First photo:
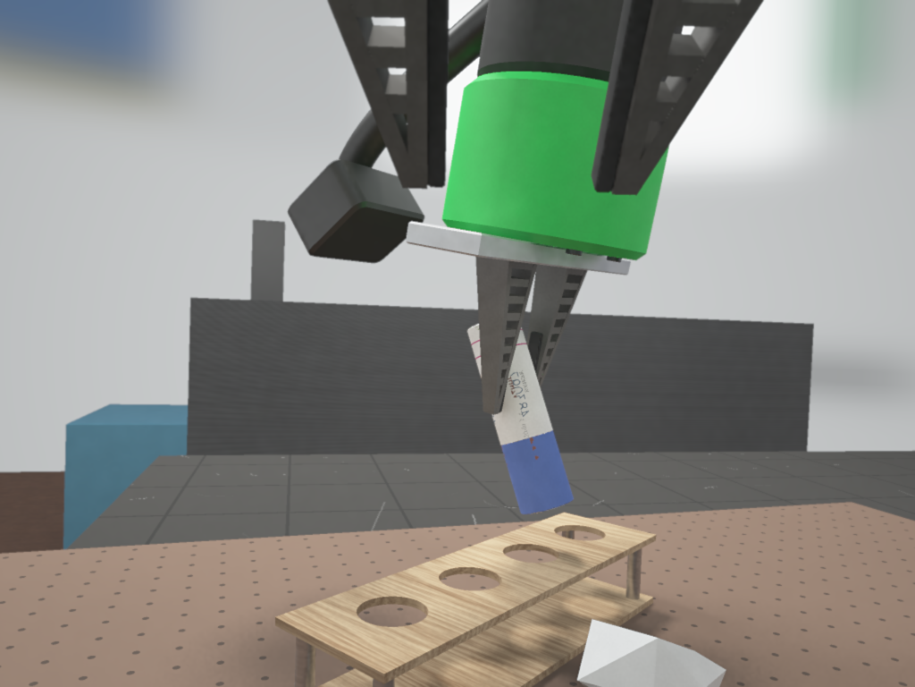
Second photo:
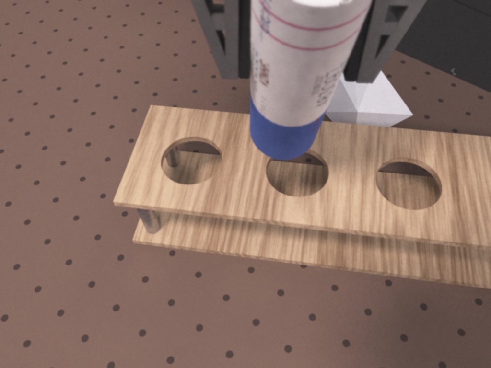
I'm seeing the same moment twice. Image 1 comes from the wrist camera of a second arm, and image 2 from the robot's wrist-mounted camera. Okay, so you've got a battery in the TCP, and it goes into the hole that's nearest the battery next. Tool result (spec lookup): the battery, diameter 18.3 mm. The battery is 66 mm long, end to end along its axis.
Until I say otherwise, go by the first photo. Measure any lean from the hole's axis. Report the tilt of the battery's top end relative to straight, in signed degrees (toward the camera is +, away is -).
-7°
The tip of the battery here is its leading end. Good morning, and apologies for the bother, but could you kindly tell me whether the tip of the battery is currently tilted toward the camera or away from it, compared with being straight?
Toward
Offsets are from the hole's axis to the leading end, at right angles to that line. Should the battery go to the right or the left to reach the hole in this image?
The left
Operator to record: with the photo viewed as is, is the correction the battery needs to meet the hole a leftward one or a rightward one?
Leftward
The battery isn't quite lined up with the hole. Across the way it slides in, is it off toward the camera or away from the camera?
away
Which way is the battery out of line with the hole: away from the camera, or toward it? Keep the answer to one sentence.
It is out of line away from the camera.
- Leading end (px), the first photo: [547, 506]
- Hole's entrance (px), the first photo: [530, 552]
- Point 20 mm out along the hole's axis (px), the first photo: [533, 493]
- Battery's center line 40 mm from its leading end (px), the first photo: [513, 391]
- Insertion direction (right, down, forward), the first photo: [-0.04, 1.00, 0.03]
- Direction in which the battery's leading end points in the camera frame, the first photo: [0.27, 0.95, -0.13]
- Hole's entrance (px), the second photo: [297, 170]
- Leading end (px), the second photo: [283, 128]
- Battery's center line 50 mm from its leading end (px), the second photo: [306, 15]
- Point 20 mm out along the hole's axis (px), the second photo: [301, 124]
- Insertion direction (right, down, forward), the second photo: [0.03, 0.58, 0.82]
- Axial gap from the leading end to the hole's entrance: 15.0 mm
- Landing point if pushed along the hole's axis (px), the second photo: [281, 162]
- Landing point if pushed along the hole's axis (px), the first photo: [545, 551]
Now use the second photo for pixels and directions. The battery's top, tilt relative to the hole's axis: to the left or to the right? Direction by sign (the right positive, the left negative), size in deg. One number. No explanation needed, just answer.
4
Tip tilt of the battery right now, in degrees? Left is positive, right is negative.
+4°
